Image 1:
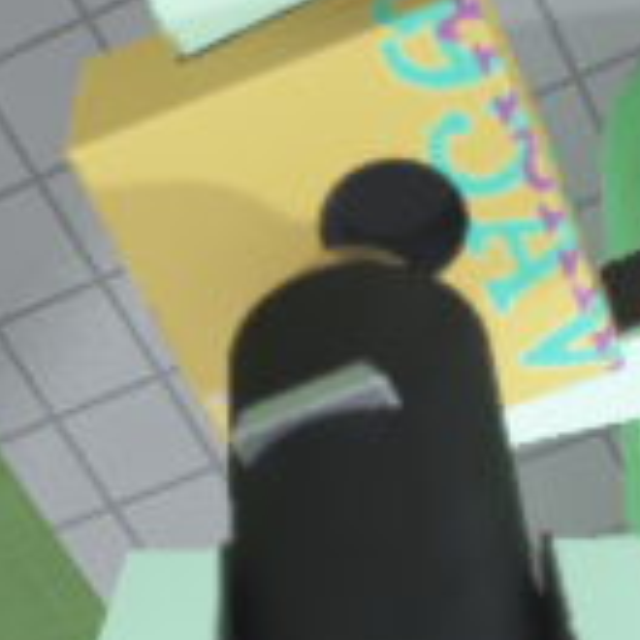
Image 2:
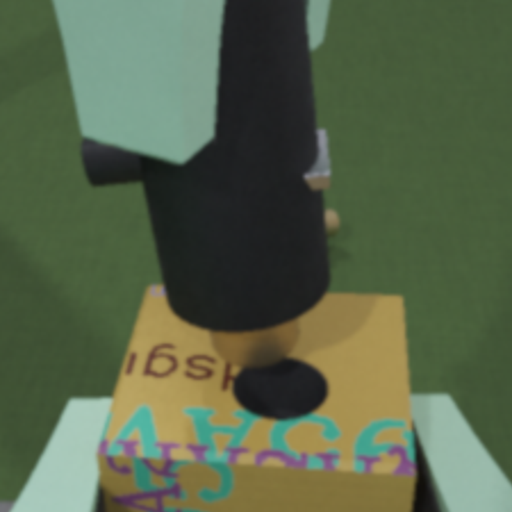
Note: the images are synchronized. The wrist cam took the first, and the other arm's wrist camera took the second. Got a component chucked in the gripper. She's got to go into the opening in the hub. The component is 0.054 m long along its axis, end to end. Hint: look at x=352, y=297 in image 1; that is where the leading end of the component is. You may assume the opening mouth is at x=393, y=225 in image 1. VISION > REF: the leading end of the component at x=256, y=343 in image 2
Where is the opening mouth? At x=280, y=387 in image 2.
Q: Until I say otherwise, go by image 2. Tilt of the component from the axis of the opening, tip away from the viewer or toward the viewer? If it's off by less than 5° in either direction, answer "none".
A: none
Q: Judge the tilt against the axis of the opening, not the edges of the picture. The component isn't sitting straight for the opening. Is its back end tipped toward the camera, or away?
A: Away
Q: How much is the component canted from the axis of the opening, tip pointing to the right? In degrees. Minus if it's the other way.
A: 6
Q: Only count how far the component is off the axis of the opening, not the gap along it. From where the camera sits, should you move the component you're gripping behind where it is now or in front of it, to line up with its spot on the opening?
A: In front
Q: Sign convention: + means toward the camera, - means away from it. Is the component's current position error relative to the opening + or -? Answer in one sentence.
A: The error is -.
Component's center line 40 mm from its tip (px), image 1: x=385, y=617
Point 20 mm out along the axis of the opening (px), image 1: x=407, y=340
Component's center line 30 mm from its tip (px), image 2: x=228, y=153
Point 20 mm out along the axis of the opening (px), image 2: x=281, y=268
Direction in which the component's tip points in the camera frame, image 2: [0.15, 0.83, 0.54]
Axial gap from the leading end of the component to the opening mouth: 3.1 mm
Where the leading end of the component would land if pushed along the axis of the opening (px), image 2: x=256, y=360
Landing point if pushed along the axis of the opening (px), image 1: x=351, y=279
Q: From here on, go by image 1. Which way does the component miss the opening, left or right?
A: left
